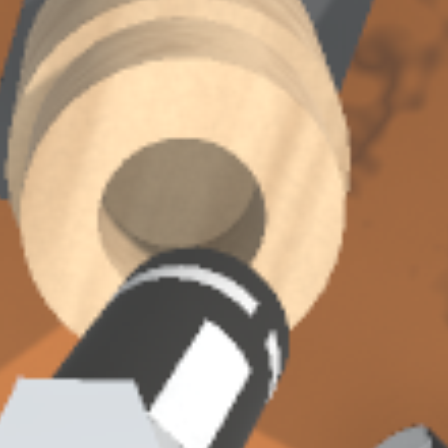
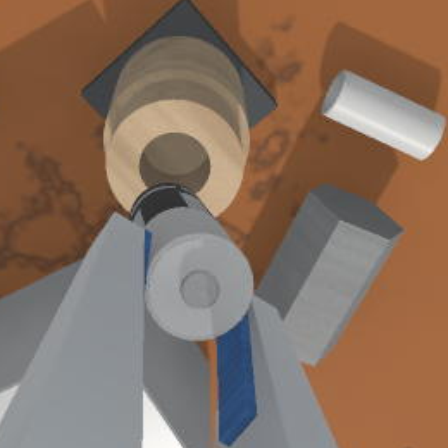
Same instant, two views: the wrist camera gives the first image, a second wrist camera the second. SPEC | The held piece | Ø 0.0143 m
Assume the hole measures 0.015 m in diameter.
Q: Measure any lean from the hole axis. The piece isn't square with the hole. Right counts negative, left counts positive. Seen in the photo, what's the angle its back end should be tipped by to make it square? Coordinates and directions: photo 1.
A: -16°
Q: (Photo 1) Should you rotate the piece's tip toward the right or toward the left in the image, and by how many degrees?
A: Toward the left, 16°
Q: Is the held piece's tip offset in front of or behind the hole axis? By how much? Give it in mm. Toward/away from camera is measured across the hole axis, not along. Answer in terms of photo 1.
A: behind, 0.4 mm
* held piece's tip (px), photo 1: (200, 332)
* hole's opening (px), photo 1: (181, 220)
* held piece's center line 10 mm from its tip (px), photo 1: (167, 384)
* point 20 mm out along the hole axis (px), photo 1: (188, 299)
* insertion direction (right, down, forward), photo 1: [0.04, -0.47, 0.88]
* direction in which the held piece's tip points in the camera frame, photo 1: [0.30, -0.48, 0.82]
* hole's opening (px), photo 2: (174, 166)
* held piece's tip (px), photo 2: (167, 221)
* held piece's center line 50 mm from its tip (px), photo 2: (199, 288)
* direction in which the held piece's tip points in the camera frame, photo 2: [-0.09, -0.23, 0.97]
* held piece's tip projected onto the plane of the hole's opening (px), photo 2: (171, 168)
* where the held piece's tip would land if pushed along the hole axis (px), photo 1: (190, 223)
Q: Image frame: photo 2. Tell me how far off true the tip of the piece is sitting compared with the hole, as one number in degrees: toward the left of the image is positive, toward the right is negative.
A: 5°
